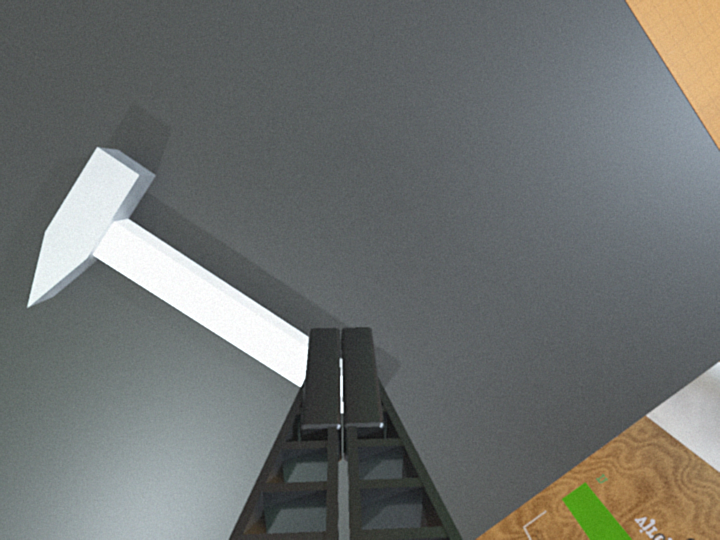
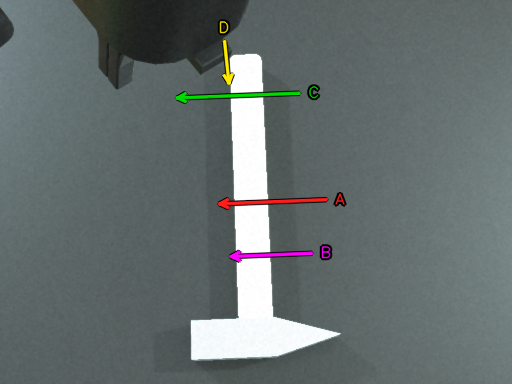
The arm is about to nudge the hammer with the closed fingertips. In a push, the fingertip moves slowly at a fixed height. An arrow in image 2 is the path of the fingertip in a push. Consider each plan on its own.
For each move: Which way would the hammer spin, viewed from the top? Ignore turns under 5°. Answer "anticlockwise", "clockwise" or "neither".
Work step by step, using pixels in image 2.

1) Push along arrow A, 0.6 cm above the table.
Center of mass: (251, 320)
Path: (326, 199) to (219, 203)
Looking along the push, its line passes 7.5 cm right of the center of mass.
Pushing on the right turns it counterclockwise.
Answer: anticlockwise

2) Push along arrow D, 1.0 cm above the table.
Center of mass: (251, 320)
Path: (224, 41) to (228, 82)
Looking along the push, its line passes 0.1 cm left of the center of mass.
That leaves almost no lever to turn it.
Answer: neither
